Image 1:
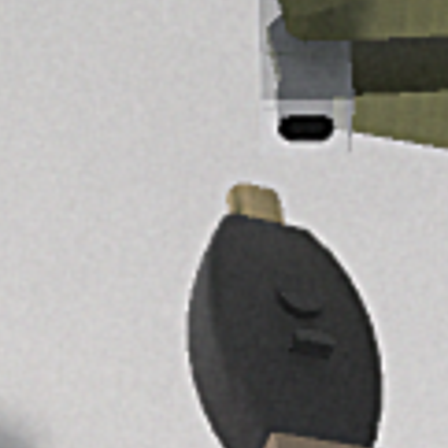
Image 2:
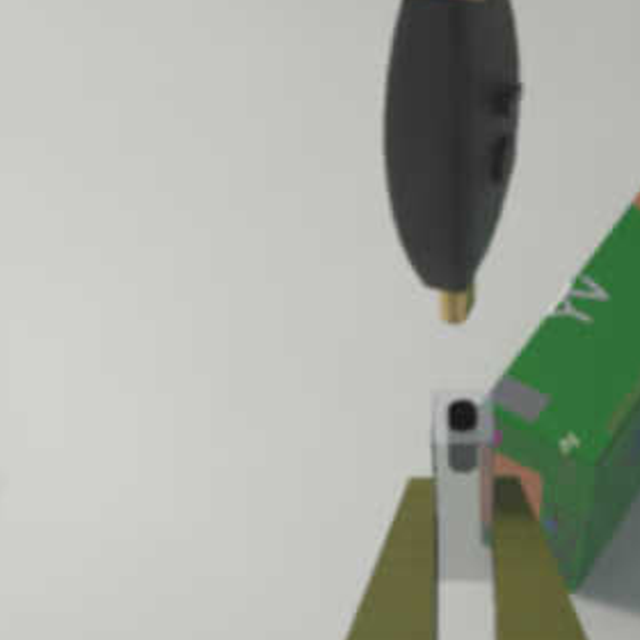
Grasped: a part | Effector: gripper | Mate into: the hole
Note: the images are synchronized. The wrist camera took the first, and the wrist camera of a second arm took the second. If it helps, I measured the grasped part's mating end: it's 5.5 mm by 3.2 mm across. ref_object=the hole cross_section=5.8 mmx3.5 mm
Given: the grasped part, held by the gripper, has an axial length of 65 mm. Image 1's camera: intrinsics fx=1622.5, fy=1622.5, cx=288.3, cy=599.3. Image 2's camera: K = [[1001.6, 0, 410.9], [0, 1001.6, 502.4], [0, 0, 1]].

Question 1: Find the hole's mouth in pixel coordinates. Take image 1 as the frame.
(306, 128)
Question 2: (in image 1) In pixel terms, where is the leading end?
(252, 197)
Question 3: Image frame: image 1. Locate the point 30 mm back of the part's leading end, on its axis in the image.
(298, 423)
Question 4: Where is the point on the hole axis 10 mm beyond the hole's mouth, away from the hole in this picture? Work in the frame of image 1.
(309, 192)
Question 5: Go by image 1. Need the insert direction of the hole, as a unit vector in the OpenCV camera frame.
[-0.02, -0.80, 0.60]
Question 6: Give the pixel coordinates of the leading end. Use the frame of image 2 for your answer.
(457, 309)
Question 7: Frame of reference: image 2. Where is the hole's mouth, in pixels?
(462, 415)
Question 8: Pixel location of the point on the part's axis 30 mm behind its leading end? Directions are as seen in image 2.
(452, 38)
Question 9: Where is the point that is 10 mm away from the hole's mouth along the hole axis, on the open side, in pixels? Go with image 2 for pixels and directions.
(460, 342)
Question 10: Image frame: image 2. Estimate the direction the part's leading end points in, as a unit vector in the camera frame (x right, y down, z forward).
[0.05, 0.61, 0.79]
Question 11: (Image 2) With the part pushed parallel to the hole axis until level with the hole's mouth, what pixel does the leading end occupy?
(459, 384)
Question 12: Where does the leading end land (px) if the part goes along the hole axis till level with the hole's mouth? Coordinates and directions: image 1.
(251, 130)
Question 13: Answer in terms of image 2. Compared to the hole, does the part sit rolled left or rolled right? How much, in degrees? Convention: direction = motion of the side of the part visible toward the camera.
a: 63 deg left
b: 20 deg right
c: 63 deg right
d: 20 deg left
d
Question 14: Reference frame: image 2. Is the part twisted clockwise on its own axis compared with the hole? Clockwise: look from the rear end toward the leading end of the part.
yes
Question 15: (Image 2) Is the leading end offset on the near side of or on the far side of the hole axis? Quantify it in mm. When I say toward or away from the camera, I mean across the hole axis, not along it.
far side, 5 mm
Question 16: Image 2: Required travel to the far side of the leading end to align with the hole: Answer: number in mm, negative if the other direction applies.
-5
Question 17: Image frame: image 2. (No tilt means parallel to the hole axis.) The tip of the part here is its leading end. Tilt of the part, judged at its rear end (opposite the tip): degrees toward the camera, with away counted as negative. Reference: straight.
7°
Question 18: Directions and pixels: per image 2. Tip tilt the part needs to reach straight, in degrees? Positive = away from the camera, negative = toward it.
-7°
